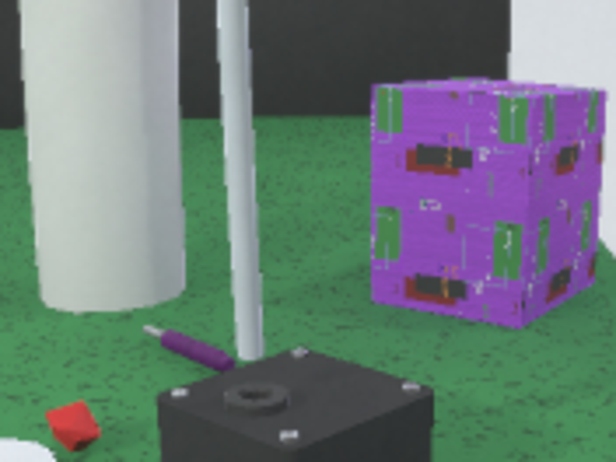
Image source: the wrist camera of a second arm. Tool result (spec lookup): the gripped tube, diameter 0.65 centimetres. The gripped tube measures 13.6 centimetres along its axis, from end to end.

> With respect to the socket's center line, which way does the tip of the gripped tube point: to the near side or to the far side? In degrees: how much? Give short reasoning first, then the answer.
If it were straight, the gripped tube would be seen about 71° from end-on
It's seen about 63° from end-on
Its tail end leans 71 - 63 = 8° to the near side, so its tip points to the far side
So: 8° to the far side
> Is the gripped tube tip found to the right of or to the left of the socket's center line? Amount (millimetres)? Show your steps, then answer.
Tip at (250, 354), socket at (256, 393)
Gap along the axis ≈ 8.6 mm
Pushed straight in, it lands at (252, 387)
Its miss has a component of 4.1 px left
Scale that way ≈ 4.09 px/mm
Offset = 4.1 / 4.09 = 1.0 mm
So: 1.0 mm left
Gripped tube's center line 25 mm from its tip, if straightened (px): (247, 254)
